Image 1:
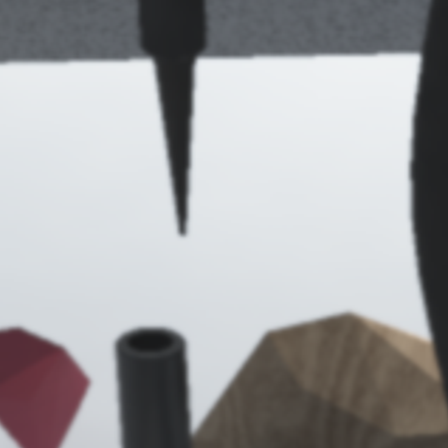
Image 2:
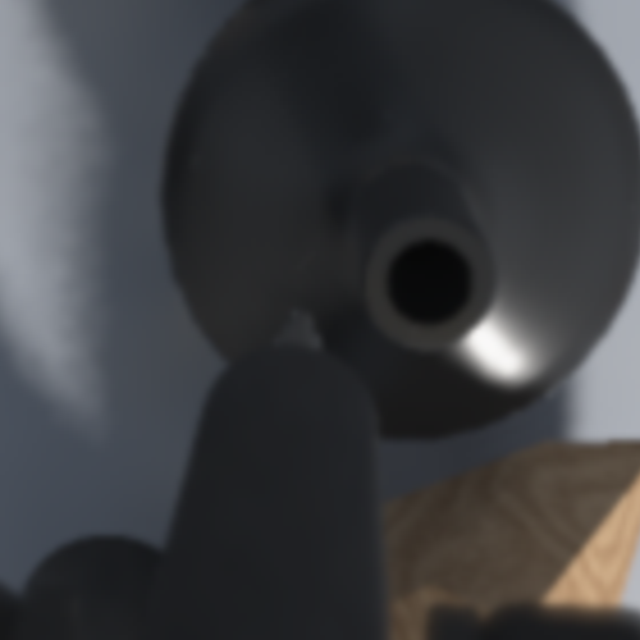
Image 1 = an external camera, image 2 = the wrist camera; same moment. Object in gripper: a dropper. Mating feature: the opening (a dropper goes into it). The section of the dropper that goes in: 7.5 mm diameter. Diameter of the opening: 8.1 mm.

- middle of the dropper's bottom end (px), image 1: [182, 234]
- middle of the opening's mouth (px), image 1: [150, 341]
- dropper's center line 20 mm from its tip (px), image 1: [177, 126]
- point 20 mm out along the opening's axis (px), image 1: [144, 238]
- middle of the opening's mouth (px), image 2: [429, 282]
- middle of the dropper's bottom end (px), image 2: [300, 318]
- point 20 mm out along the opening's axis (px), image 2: [443, 328]
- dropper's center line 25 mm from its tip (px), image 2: [292, 393]
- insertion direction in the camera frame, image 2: [-0.07, -0.31, 0.95]
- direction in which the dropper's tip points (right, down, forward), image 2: [-0.05, -0.31, 0.95]
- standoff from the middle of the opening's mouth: 25.2 mm
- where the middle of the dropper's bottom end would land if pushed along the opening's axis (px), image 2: [301, 261]
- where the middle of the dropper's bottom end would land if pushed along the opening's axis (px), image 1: [190, 366]

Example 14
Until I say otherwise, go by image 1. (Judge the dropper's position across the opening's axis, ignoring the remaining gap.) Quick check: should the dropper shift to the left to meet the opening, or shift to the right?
It should shift to the left.

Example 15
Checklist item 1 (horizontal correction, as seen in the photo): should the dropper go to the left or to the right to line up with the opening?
Left

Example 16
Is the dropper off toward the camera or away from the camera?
toward the camera

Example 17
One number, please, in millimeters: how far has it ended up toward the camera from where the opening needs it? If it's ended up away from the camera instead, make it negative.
+9.8 mm
